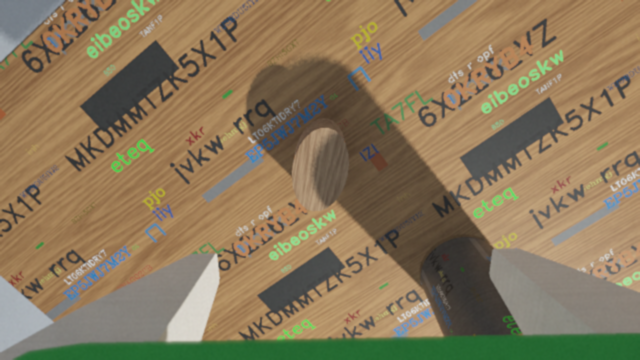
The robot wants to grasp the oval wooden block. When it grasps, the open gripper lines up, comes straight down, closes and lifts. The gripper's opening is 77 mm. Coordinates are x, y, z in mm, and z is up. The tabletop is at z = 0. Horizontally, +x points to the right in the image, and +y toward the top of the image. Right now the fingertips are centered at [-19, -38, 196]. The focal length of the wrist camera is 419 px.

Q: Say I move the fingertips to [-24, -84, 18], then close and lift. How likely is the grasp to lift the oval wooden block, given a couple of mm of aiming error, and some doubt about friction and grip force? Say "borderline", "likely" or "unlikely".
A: borderline

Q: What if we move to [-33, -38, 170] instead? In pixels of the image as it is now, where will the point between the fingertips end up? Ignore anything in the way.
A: [307, 225]

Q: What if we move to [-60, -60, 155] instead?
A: [240, 262]

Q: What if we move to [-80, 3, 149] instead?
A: [174, 98]

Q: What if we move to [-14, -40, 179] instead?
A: [364, 242]

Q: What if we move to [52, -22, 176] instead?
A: [573, 187]
